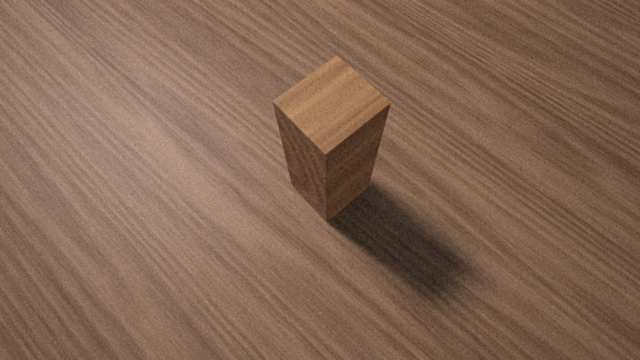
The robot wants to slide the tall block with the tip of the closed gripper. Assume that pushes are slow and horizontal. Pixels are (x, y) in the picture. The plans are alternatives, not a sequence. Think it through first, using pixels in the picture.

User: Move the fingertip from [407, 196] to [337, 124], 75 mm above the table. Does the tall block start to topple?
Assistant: Center of mass: [330, 152]
The push is 75 mm up, and the edge of the base is 16 mm past the center of mass.
Tipping takes table friction over about 0.2, and most tables have more.
Answer: Yes.

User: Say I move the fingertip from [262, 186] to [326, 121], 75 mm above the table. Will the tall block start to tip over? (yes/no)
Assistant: Center of mass: [330, 152]
The push is 75 mm up, and the edge of the base is 17 mm past the center of mass.
Tipping takes table friction over about 0.2, and most tables have more.
Answer: yes
